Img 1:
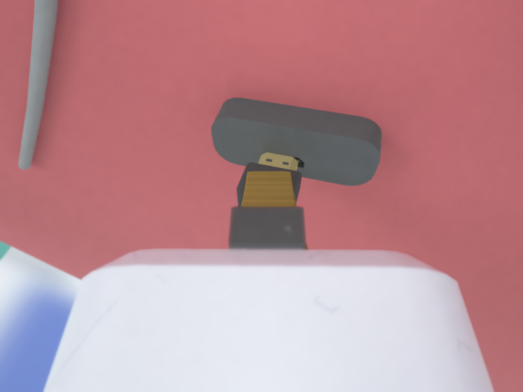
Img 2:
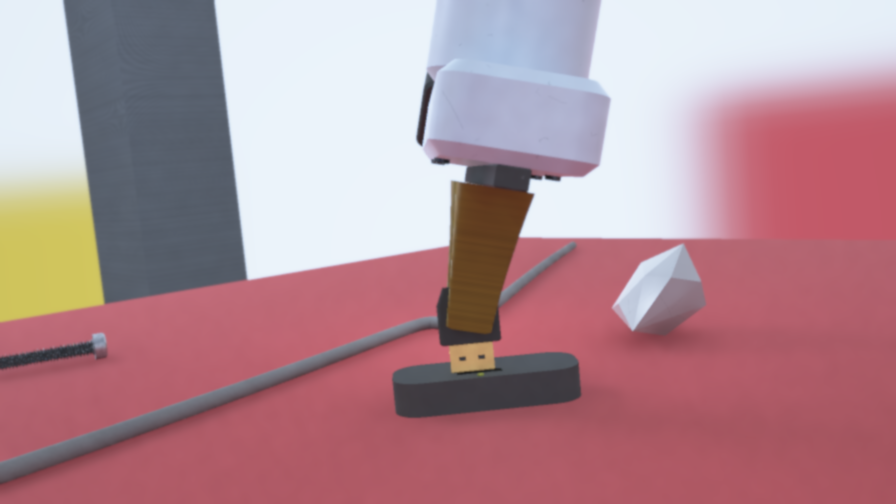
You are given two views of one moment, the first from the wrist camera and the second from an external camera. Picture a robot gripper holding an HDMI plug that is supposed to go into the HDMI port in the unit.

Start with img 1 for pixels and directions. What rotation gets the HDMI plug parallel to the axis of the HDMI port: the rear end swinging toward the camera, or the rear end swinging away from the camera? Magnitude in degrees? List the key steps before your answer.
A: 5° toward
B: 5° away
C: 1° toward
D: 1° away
If it were straight, the HDMI plug would be seen about 49° from end-on
It's seen about 44° from end-on
Its rear end leans 49 - 44 = 5° toward the camera, so its tip points away from the camera
So: B
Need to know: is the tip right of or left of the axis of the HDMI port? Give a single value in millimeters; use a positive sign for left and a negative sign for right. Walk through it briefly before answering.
Tip at (279, 158), HDMI port at (285, 160)
Gap along the axis ≈ 0.4 mm
Pushed straight in, it lands at (279, 157)
Its miss has a component of 5.6 px left
Scale that way ≈ 2.66 px/mm
Offset = 5.6 / 2.66 = 2.1 mm
So: 2.1
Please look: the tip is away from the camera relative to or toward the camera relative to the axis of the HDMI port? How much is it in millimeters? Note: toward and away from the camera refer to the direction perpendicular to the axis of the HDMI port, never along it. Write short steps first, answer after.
Img 1: tip at (279, 158), HDMI port at (285, 160)
Img 2: tip at (472, 370), HDMI port at (479, 371)
Let g be the gap along the axis, d the offset away from img 1's camera, and s the offset to the right in img 1
s ≈ -2.1 mm
In img 1 it looks 0.1 mm out along the axis: 0.76 g + 0.65 d + 0.01 s = 0.1
In img 2 it looks 0.5 mm out along the axis: 0.97 g - 0.25 d - 0.03 s = 0.5
Solving: g = 0.4 mm, d = -0.3 mm
So: toward, 0.3 mm
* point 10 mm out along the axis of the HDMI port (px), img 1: (278, 180)
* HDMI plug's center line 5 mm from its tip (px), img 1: (276, 167)
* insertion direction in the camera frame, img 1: [0.26, -0.79, 0.55]
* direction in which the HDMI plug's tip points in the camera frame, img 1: [0.26, -0.73, 0.63]
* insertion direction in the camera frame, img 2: [0.09, 0.99, 0.10]
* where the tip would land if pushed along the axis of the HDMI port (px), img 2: (473, 371)
